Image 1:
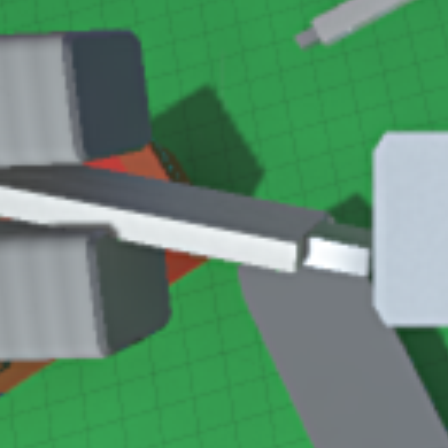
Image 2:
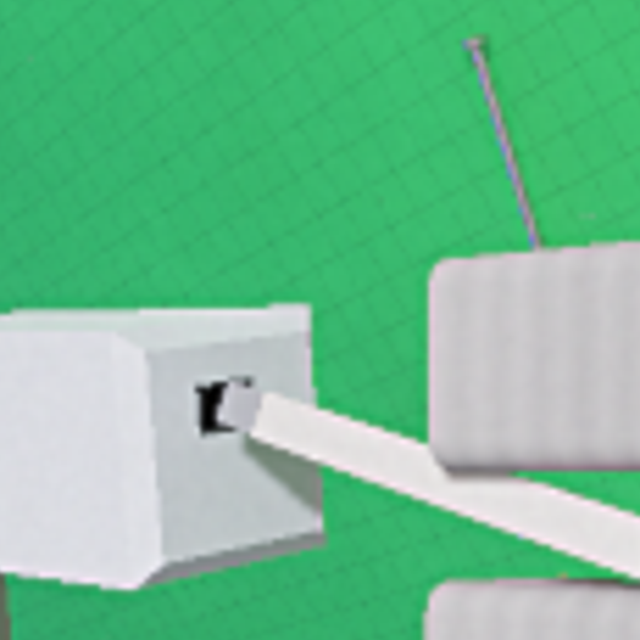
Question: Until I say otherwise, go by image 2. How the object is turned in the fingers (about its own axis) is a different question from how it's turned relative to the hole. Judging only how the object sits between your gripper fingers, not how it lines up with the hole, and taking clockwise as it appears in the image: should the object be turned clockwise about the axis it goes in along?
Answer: No
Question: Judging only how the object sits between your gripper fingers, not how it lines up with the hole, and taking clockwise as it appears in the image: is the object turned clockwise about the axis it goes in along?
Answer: Yes
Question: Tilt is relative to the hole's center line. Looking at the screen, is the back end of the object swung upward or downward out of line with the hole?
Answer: downward
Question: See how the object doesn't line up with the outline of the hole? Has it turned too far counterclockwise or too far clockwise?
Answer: clockwise
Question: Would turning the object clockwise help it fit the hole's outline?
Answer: No.
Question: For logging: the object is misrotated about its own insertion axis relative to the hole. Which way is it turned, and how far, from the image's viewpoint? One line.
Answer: clockwise 20 degrees
